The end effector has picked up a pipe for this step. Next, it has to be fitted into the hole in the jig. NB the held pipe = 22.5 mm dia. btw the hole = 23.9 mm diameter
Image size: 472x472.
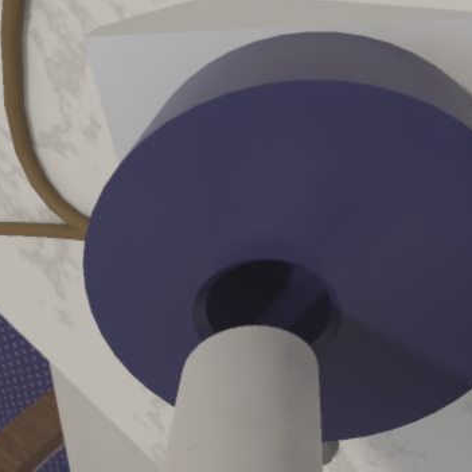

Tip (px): x=252, y=375
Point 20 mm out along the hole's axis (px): x=253, y=404
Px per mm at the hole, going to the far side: 4.1
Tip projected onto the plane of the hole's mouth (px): x=261, y=322
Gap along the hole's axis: 13 mm
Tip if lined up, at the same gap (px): x=259, y=369
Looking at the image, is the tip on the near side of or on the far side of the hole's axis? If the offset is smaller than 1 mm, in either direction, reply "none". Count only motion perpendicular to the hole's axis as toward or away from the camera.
Far side
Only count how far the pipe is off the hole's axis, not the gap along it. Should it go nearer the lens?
Yes
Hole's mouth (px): x=268, y=317
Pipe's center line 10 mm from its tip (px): x=247, y=425
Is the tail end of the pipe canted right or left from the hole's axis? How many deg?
Right, 4.4°
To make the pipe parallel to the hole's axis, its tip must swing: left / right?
Right
